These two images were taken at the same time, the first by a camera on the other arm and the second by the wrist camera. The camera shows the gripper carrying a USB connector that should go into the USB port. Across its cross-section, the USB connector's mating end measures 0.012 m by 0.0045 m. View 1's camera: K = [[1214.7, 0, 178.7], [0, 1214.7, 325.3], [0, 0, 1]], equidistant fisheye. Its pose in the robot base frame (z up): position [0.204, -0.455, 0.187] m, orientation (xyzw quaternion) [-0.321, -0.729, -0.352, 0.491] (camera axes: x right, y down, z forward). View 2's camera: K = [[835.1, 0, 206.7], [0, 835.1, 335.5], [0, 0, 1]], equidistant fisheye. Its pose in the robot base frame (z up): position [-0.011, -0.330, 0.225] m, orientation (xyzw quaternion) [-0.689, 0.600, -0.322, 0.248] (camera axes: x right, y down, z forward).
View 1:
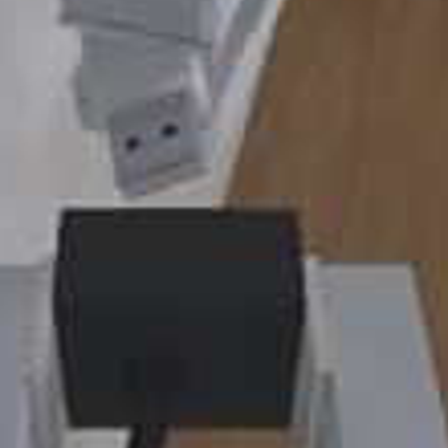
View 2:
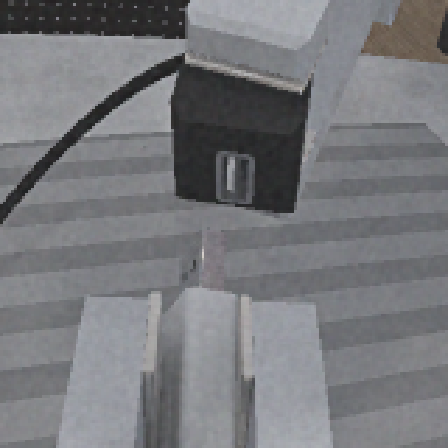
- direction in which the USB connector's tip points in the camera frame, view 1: [0.15, 0.87, -0.47]
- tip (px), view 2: (202, 243)

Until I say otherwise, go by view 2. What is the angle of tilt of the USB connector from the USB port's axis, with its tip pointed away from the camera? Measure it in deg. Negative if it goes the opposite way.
-8
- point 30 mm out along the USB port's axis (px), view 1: (159, 96)

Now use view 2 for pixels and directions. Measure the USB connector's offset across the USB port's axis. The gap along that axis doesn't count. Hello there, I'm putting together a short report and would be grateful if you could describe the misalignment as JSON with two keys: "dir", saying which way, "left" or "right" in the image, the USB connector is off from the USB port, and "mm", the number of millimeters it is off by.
{"dir": "left", "mm": 3.0}

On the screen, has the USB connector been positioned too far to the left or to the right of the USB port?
It has been positioned too far to the left.
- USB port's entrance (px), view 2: (234, 178)

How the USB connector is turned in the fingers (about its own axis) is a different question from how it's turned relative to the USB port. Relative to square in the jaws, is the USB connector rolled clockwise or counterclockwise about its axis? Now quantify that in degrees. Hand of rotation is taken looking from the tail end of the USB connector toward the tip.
clockwise, 19 deg
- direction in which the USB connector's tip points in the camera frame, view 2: [0.03, -0.93, 0.36]
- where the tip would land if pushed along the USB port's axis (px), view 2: (219, 174)

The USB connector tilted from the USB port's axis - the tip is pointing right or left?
left
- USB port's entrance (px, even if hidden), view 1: (156, 260)
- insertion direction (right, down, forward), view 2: [0.19, -0.85, 0.49]
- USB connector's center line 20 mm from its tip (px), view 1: (143, 67)

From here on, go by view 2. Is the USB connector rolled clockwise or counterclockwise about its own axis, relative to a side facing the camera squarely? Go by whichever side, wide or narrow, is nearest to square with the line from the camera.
clockwise
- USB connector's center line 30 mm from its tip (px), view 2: (196, 406)
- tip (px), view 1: (163, 179)
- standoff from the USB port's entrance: 16.7 mm

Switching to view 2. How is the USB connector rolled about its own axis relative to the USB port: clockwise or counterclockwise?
clockwise

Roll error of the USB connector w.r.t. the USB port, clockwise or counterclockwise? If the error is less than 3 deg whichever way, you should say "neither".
clockwise
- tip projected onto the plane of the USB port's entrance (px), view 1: (162, 276)
